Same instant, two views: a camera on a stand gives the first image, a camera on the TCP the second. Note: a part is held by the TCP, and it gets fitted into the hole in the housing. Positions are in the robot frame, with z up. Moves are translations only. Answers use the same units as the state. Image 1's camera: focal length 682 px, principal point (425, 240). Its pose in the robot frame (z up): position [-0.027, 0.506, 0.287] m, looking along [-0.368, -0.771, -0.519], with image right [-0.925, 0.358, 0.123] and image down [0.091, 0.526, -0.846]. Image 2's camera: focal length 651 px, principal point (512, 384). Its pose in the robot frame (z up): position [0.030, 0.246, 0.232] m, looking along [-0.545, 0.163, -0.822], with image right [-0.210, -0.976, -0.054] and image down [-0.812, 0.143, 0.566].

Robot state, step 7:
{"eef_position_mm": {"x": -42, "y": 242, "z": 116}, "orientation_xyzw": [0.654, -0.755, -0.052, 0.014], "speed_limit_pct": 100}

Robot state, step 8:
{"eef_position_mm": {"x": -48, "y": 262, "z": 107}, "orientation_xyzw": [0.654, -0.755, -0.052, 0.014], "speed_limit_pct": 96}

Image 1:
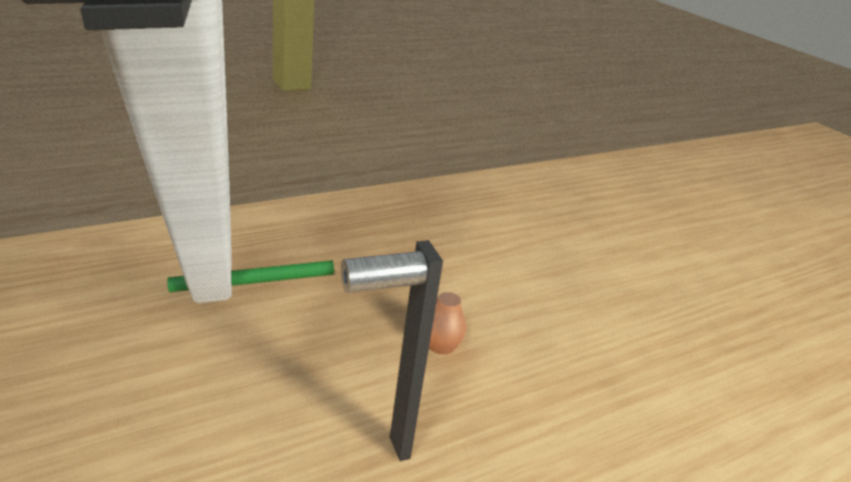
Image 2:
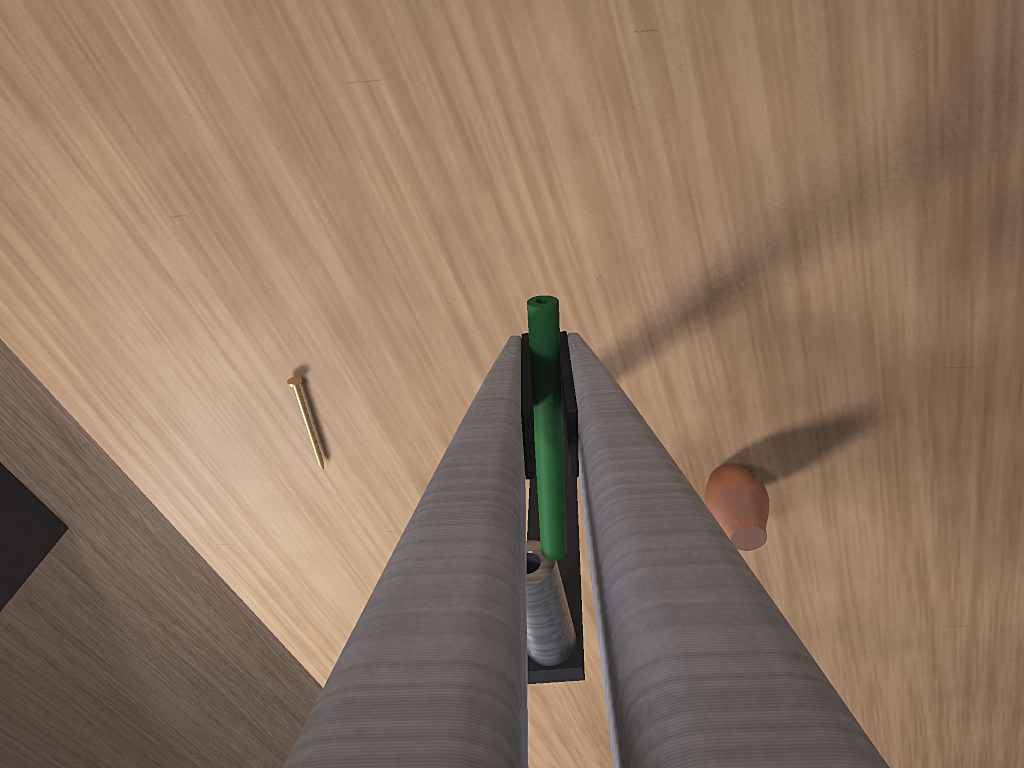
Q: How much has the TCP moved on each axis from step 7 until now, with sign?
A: {"x": -6, "y": 20, "z": -9}
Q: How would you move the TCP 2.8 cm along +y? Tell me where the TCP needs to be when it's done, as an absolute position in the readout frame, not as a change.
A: {"x": -48, "y": 290, "z": 107}
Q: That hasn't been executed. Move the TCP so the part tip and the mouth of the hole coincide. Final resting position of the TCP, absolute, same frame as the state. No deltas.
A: {"x": -51, "y": 270, "z": 107}
